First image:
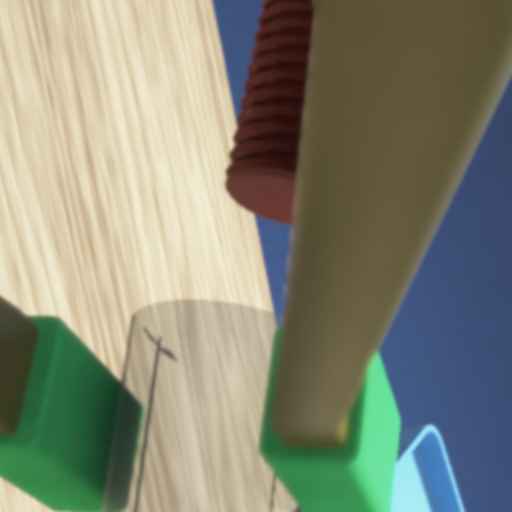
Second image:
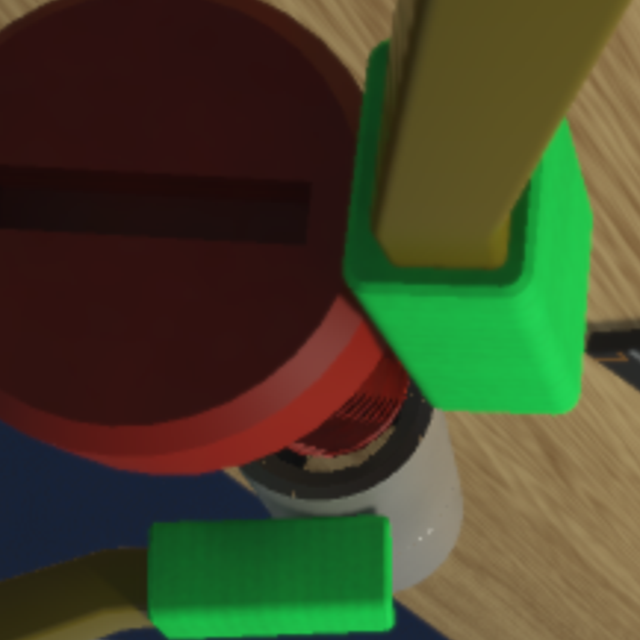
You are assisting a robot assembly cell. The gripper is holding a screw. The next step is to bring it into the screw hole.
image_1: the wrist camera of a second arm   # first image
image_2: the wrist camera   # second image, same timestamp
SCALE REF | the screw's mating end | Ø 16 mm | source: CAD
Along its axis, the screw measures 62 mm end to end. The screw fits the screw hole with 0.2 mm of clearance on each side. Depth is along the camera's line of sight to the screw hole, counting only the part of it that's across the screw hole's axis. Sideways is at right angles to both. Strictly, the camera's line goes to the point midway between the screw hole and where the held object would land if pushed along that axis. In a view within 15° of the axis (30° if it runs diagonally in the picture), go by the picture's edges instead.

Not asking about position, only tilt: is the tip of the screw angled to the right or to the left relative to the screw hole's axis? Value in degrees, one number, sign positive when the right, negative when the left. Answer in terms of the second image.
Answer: 6
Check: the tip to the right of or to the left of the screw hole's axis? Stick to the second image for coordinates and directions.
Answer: Right
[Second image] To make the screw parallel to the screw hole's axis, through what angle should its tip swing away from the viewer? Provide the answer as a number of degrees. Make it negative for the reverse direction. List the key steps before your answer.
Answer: Tip at (327, 375)
50 mm back along its center line: (189, 251)
If it were straight, that would be at (240, 172)
The difference has a component of 51.5 px toward the viewer
At about 13.76 px/mm, that's 51.5 / 13.76 = 3.7 mm
Its back end leans asin(3.7 / 50) = 4° that way, so its tip points away from the viewer
Final answer: -4
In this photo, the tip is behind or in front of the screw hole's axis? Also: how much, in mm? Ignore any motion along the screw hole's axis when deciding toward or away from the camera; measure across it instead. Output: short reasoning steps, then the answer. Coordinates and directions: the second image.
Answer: The second image: tip at (327, 375), screw hole at (323, 391)
The first image: tip at (280, 201), screw hole at (225, 338)
Let g be the gap along the axis, d the offset away from the second image's camera, and s the offset to the right in the second image
s ≈ 1.0 mm
In the second image it looks 1.2 mm out along the axis: 0.29 g + 0.96 d - 0.01 s = 1.2
In the first image it looks 19.3 mm out along the axis: 0.93 g + 0.02 d - 0.36 s = 19.3
Solving: g = 21.3 mm, d = -5.2 mm
Final answer: In front, 5.2 mm
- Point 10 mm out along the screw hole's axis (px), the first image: (233, 266)
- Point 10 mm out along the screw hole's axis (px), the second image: (311, 364)
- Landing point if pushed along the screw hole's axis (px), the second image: (351, 430)
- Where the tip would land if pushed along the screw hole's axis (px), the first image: (264, 347)
